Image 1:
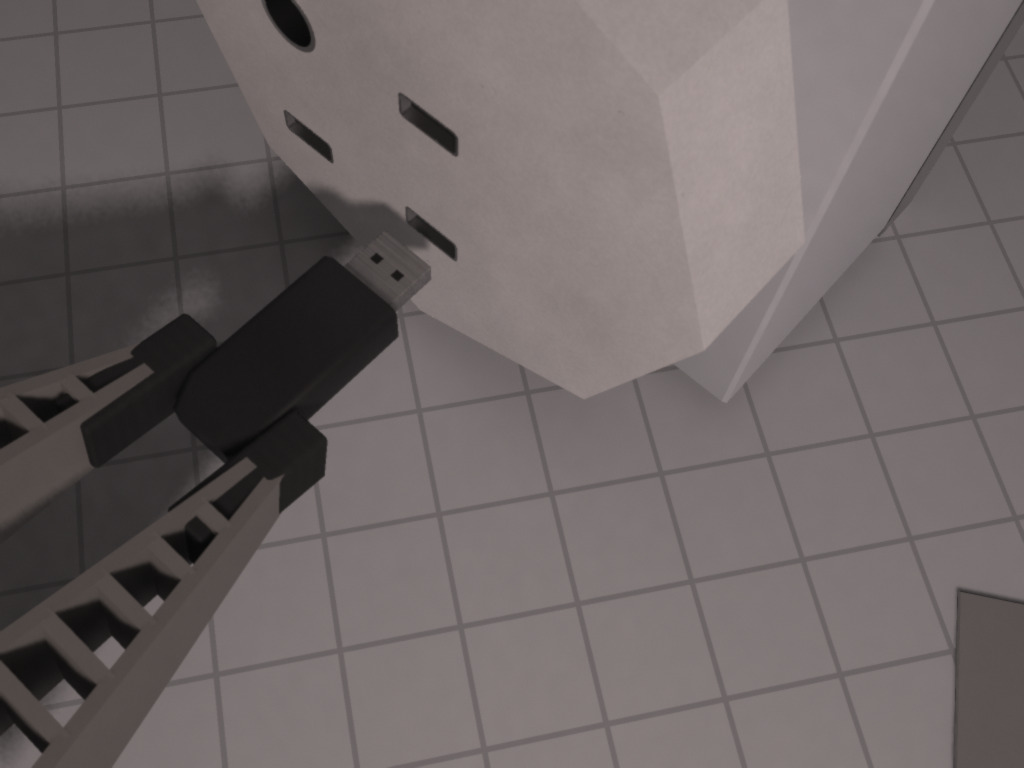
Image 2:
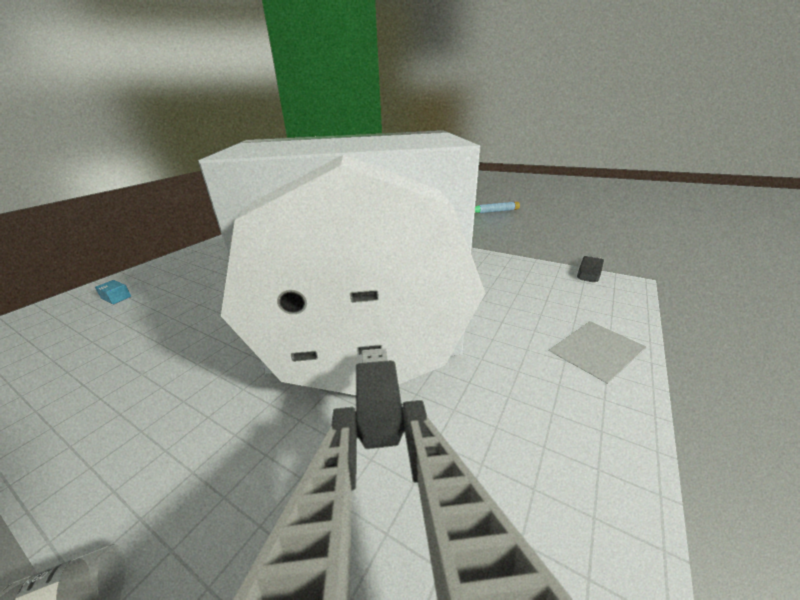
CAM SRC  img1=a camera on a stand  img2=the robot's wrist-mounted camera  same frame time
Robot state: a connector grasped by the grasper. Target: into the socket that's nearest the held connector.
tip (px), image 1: (408, 254)
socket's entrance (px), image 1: (431, 233)
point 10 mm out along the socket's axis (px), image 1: (395, 265)
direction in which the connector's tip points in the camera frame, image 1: [0.66, -0.66, 0.36]
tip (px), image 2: (374, 352)
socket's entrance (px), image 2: (369, 349)
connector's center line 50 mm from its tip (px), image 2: (381, 439)
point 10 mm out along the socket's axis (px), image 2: (370, 362)
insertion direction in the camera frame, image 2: [-0.10, -0.51, 0.86]
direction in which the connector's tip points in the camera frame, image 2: [-0.10, -0.51, 0.86]
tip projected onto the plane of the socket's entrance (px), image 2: (373, 341)
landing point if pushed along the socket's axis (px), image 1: (440, 226)
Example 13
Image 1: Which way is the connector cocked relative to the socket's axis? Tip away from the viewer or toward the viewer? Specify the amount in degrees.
0.0 deg
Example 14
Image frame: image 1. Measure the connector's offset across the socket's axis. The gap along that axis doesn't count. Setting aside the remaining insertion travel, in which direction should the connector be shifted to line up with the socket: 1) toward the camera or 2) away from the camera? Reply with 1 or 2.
2
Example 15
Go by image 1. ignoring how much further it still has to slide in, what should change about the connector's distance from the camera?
make it farther
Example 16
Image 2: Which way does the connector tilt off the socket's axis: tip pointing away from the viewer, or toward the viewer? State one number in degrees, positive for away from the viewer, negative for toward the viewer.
0.0
